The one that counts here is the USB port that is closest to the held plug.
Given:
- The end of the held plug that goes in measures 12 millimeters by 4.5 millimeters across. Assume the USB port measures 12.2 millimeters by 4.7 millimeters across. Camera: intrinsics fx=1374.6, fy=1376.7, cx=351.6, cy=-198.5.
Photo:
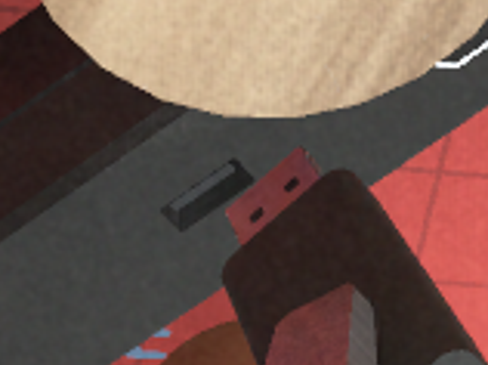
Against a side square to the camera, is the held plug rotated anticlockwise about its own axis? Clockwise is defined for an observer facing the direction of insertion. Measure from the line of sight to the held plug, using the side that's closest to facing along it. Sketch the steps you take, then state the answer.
Across its leading end, its midline runs from (234, 222) to (310, 155)
Square to the camera, that would run from (229, 214) to (315, 163)
So it's rolled about 12° anticlockwise
Answer: yes
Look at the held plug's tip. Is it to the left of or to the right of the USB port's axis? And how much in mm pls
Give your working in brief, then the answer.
Leading end at (272, 188), USB port at (207, 195)
Gap along the axis ≈ 10.0 mm
Pushed straight in, it lands at (265, 141)
Its miss has a component of 63.9 px to the right
Scale that way ≈ 7.84 px/mm
Offset = 63.9 / 7.84 = 8.2 mm
Answer: right, 8.2 mm
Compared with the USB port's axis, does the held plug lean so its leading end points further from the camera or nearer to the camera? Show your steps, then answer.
Leading end at (272, 188)
20 mm back along its center line: (321, 278)
If it were straight, that would be at (289, 300)
The difference has a component of 15.0 px nearer to the camera
At about 7.57 px/mm, that's 15.0 / 7.57 = 2.0 mm
Its tail end leans asin(2.0 / 20) = 6° that way, so its leading end points further from the camera
Answer: further
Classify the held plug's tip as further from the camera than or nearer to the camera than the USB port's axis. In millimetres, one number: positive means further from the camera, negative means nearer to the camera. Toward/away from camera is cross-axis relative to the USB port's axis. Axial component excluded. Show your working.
Leading end at (272, 188), USB port at (207, 195)
Gap along the axis ≈ 10.0 mm
Pushed straight in, it lands at (265, 141)
Its miss has a component of 45.5 px nearer to the camera
Scale that way ≈ 6.6 px/mm
Offset = 45.5 / 6.6 = 6.9 mm
Answer: -6.9
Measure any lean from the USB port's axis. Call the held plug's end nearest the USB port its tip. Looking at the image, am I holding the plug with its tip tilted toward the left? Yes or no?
Yes
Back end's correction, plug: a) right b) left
b
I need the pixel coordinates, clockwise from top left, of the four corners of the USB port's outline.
(158, 210), (234, 157), (256, 180), (180, 233)
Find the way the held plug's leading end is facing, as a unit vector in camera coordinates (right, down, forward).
[-0.31, -0.22, 0.92]
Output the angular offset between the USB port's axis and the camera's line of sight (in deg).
36 degrees
